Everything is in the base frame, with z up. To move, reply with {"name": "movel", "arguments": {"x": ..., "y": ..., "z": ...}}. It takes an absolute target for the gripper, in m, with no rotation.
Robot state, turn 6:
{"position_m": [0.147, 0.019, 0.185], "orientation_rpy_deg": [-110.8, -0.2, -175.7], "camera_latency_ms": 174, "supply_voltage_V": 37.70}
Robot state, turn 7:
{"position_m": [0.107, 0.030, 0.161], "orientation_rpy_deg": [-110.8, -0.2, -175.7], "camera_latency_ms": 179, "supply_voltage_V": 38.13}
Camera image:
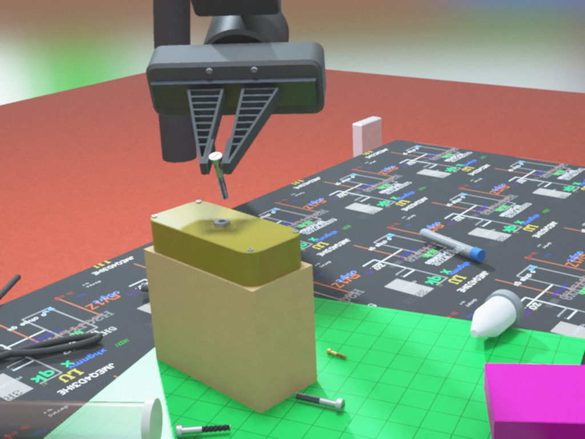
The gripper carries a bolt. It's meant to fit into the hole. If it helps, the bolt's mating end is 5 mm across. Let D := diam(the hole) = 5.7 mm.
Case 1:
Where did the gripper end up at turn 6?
[0.147, 0.019, 0.185]

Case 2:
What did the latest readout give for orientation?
[-110.8, -0.2, -175.7]
